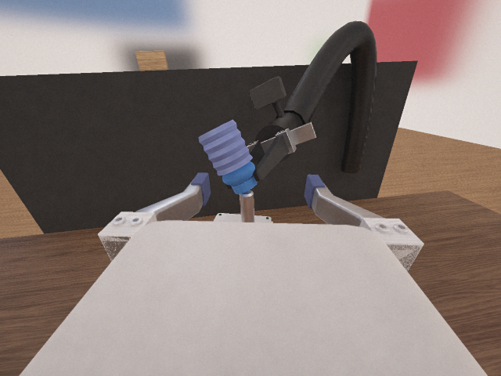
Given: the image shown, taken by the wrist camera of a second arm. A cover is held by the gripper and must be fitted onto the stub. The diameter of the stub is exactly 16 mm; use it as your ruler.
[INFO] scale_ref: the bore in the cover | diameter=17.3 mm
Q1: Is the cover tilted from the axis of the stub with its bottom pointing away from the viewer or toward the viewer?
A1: toward
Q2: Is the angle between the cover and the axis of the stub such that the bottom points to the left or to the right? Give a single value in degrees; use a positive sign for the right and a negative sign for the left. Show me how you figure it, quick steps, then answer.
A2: Bottom at (246, 187)
50 mm back along its center line: (224, 145)
If it were straight, that would be at (243, 141)
The difference has a component of 19.5 px to the left
At about 1.01 px/mm, that's 19.5 / 1.01 = 19.3 mm
Its back end leans asin(19.3 / 50) = 23° that way, so its bottom points to the right
Final answer: 23
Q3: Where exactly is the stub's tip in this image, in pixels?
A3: (246, 191)
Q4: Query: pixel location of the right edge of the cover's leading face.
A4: (257, 182)
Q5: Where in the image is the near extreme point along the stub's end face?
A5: (246, 194)
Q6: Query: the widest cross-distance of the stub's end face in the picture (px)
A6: 11
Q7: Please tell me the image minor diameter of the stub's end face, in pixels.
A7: 5
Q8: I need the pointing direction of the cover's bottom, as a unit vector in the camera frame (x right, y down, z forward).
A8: [0.43, 0.84, 0.32]
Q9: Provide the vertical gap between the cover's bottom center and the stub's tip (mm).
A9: 5.5
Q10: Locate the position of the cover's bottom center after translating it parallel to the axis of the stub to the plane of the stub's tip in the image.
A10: (246, 191)
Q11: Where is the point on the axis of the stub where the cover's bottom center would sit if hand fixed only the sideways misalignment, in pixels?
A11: (246, 187)
